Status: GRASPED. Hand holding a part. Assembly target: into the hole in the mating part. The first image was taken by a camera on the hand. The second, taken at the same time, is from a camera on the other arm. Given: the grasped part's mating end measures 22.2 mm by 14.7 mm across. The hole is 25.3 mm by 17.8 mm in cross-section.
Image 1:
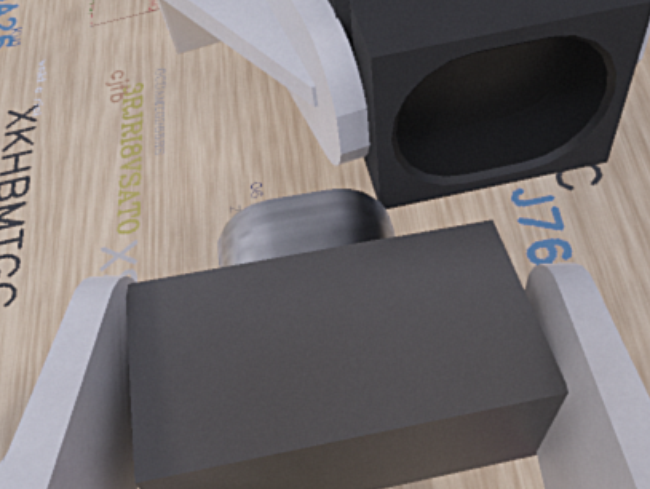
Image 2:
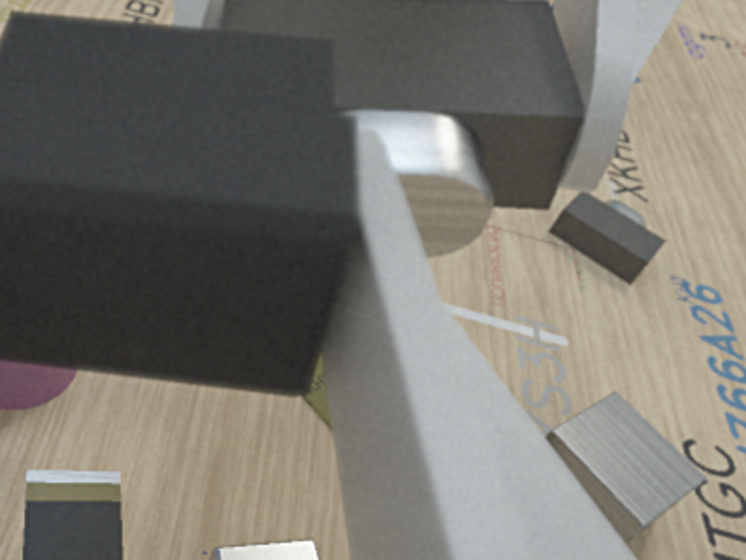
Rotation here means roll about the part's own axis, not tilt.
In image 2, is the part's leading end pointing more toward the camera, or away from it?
toward

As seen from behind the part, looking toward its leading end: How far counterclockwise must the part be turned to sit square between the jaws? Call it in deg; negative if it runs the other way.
-0.5
